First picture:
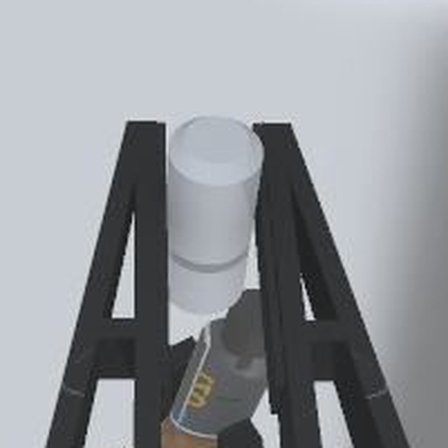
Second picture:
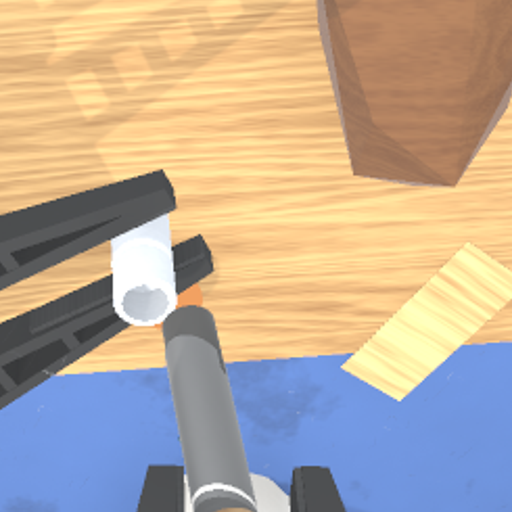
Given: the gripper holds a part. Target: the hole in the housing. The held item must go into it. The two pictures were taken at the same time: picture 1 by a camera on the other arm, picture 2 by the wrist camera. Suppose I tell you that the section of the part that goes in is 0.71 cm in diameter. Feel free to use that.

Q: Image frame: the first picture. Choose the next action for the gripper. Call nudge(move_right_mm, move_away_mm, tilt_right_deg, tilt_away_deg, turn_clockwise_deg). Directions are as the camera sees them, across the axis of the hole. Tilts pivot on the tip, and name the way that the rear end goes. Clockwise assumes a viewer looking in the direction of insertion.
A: nudge(-7.3, -11.5, 8, 0, 0)
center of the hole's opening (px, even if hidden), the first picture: [201, 282]
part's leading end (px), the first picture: [257, 308]
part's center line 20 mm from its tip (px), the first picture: [224, 383]
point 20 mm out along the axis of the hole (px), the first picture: [192, 374]
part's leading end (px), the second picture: [187, 323]
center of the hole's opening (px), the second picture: [145, 303]
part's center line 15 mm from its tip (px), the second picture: [205, 412]
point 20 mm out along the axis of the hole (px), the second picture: [151, 395]
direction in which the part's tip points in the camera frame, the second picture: [-0.16, -0.83, 0.54]
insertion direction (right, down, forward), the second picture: [-0.08, -0.76, 0.64]
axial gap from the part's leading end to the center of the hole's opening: 19.5 mm
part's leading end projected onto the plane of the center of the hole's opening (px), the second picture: [178, 233]
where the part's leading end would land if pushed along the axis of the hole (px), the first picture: [272, 216]
